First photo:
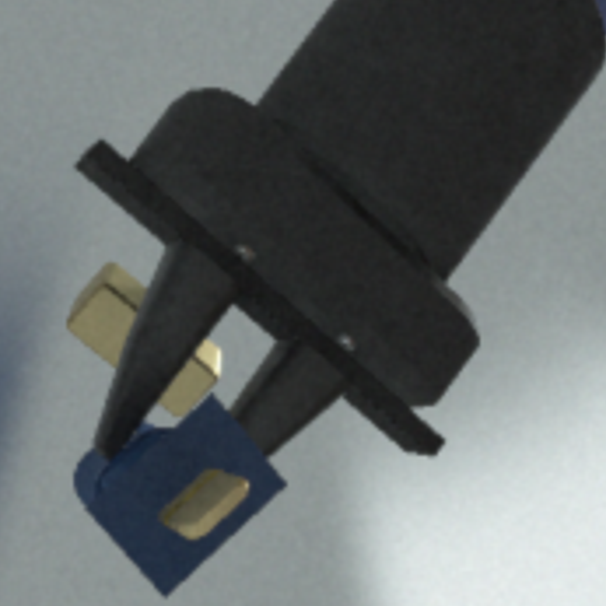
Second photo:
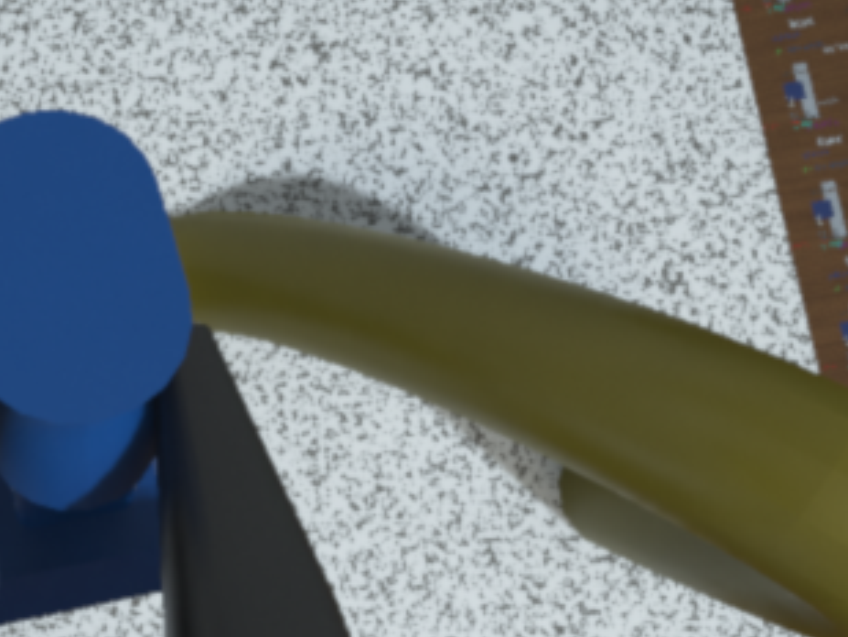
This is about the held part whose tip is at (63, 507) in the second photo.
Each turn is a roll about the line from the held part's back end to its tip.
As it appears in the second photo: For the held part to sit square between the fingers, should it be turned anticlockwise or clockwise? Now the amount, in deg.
Clockwise, 11°

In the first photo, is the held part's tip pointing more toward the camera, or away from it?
Toward

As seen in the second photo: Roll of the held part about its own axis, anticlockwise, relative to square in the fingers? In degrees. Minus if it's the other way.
+11

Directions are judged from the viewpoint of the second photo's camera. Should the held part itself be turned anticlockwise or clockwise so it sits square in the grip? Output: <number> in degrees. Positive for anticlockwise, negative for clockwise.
-11
